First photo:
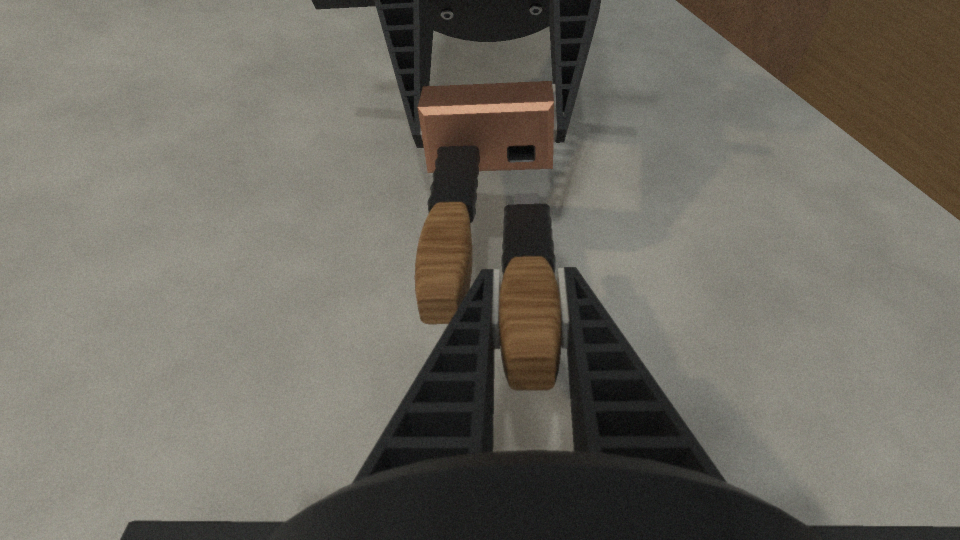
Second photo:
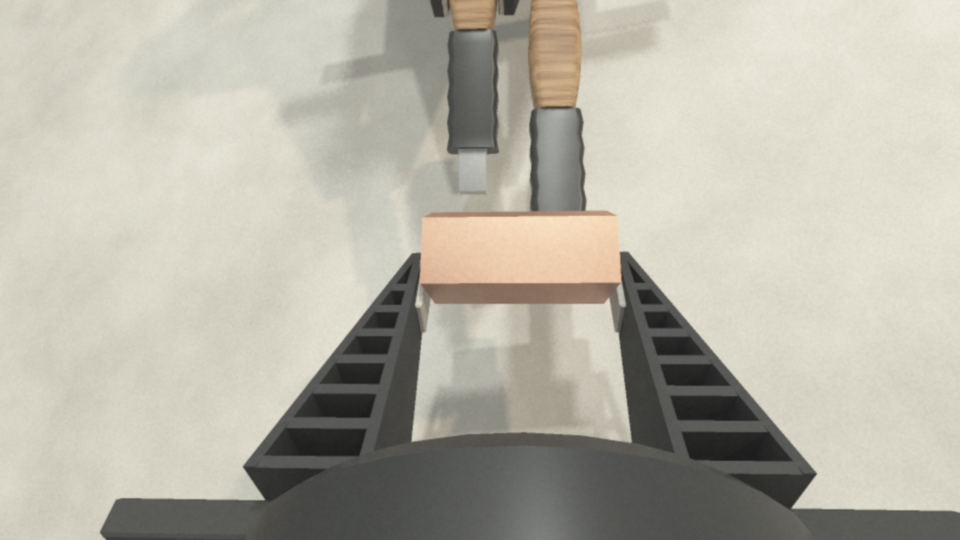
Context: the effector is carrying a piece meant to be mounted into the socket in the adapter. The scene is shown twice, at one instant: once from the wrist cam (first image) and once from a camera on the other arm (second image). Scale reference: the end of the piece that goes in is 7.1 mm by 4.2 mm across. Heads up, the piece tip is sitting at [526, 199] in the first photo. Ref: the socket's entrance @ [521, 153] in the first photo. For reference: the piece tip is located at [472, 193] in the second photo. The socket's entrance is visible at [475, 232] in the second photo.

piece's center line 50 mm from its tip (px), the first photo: [529, 290]
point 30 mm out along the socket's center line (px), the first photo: [522, 211]
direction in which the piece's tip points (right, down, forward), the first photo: [0.05, -0.52, 0.85]
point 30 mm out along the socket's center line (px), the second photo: [476, 118]
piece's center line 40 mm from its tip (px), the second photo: [473, 41]
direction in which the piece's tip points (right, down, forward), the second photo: [0.00, 1.00, -0.06]
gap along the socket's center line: 1.32 cm
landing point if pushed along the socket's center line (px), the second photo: [472, 242]
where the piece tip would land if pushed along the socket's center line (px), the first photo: [525, 175]
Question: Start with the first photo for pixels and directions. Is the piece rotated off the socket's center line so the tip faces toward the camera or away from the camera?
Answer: away
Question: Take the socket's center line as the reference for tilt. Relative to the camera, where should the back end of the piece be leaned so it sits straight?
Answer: Away from the camera
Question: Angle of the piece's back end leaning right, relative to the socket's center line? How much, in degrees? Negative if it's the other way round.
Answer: 0
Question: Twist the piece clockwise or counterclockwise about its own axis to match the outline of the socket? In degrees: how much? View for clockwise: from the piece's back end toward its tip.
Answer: 0°
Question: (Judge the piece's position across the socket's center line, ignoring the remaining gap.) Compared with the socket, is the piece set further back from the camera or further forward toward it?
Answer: Further back
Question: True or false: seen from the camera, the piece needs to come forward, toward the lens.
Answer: True
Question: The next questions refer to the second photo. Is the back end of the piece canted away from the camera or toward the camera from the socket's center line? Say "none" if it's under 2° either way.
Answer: toward
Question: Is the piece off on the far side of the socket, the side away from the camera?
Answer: Yes
